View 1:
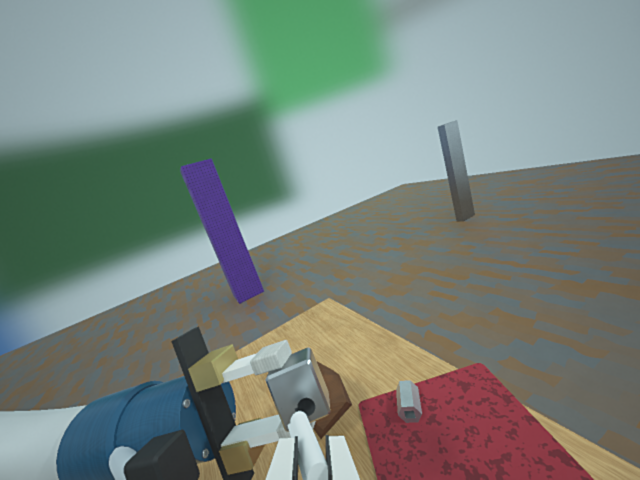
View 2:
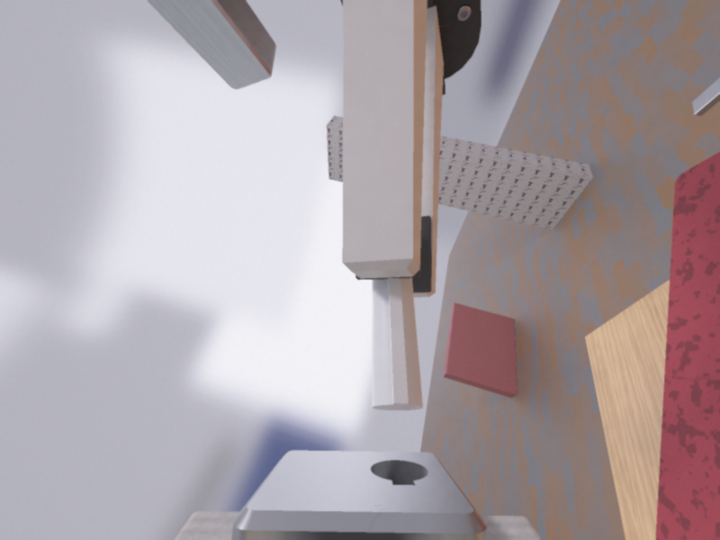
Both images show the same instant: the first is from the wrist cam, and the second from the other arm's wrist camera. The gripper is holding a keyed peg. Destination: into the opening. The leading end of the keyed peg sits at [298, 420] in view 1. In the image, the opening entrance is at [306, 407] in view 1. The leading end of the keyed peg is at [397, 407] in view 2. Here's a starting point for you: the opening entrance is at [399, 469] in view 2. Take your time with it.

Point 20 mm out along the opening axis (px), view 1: [305, 428]
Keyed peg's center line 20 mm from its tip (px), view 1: [306, 441]
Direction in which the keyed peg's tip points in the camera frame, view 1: [-0.25, 0.15, 0.96]
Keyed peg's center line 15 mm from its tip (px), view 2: [393, 331]
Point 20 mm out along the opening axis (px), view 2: [396, 360]
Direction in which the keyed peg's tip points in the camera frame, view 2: [-0.02, 0.86, -0.52]
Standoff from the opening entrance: 11.5 mm
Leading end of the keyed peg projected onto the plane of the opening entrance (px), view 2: [399, 477]
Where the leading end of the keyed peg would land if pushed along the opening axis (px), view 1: [299, 408]
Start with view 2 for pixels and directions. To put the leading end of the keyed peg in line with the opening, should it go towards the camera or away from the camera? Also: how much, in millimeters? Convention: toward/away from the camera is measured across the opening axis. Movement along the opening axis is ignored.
4.0 mm away
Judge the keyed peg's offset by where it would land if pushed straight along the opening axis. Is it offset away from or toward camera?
Toward
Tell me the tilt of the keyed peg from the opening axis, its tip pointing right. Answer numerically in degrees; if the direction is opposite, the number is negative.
1
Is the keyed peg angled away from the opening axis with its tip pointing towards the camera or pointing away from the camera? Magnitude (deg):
15 degrees towards
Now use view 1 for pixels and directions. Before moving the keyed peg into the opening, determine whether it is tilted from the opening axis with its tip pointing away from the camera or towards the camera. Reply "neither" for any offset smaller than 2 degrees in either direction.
Away
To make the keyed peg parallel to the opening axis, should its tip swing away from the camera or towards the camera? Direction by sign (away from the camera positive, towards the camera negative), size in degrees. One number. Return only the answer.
-6
